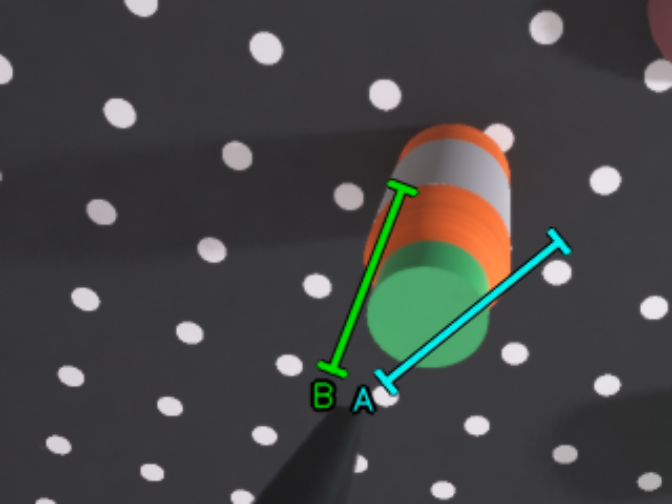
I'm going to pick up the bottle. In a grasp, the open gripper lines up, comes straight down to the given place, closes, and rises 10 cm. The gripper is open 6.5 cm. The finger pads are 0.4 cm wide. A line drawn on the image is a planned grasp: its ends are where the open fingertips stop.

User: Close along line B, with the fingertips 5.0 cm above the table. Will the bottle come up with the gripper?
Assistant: No
